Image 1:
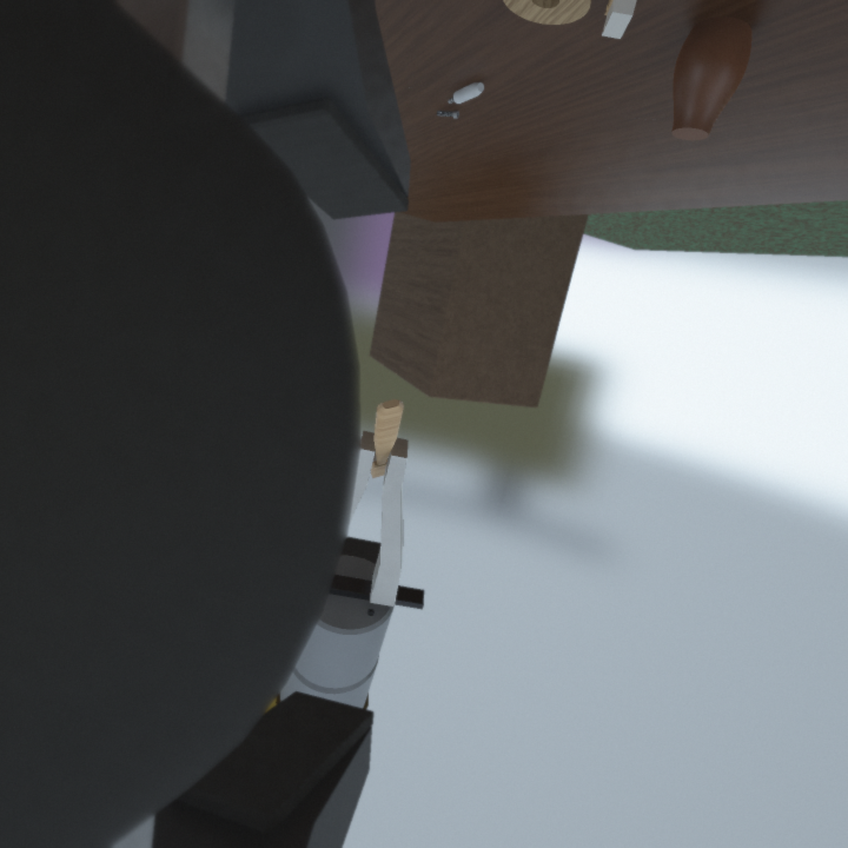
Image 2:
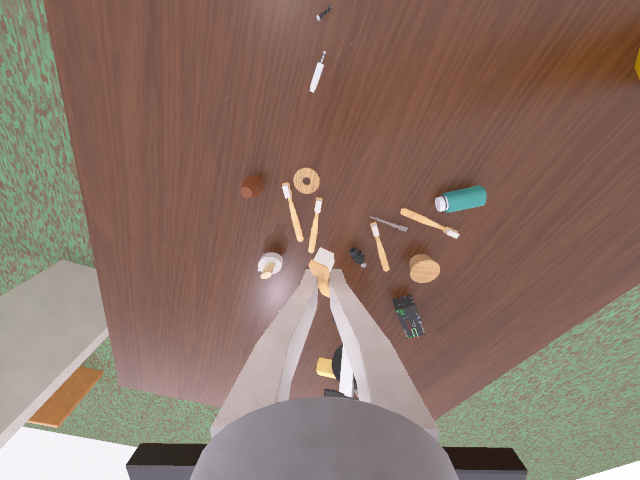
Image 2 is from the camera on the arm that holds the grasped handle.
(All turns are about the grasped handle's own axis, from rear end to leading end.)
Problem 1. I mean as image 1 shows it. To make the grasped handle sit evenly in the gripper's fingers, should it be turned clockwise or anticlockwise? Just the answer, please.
Clockwise

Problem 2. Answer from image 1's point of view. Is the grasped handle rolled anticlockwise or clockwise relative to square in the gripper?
Anticlockwise

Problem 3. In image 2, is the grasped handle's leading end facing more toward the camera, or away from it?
Away
